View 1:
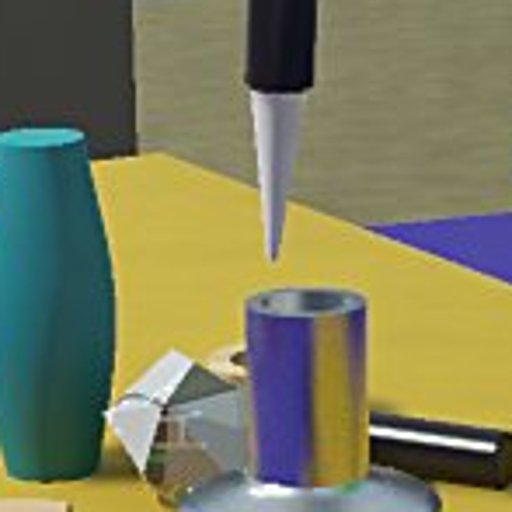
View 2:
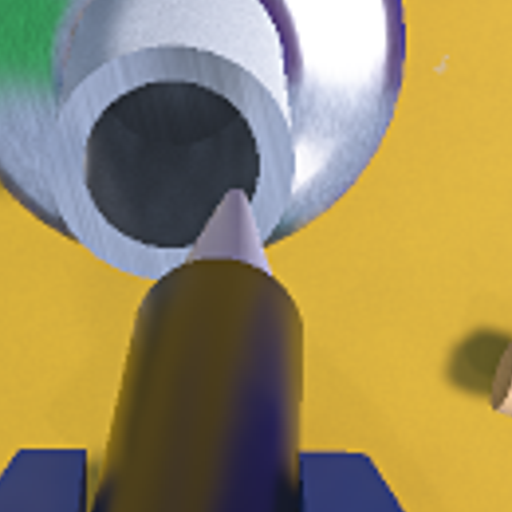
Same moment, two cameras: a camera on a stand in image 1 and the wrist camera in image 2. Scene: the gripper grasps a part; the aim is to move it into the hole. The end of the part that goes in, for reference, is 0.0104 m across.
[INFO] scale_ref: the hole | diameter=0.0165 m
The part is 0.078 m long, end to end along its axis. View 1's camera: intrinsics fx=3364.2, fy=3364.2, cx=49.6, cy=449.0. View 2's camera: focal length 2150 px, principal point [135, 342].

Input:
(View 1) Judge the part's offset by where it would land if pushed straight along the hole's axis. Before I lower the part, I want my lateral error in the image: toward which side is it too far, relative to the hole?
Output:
The left.

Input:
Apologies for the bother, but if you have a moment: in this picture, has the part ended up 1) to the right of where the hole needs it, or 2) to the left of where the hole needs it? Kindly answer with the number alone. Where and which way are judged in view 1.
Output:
2

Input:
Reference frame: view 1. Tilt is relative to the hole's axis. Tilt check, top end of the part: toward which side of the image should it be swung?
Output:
Left
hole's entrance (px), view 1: [305, 301]
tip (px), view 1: [273, 259]
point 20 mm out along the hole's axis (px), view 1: [303, 197]
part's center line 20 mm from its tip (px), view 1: [276, 153]
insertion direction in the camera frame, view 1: [0.04, 0.96, 0.29]
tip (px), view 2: [235, 200]
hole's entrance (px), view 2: [171, 165]
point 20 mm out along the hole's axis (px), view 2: [168, 240]
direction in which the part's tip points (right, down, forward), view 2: [0.08, -0.37, 0.92]
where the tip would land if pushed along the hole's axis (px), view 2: [234, 170]
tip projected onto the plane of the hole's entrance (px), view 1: [274, 303]
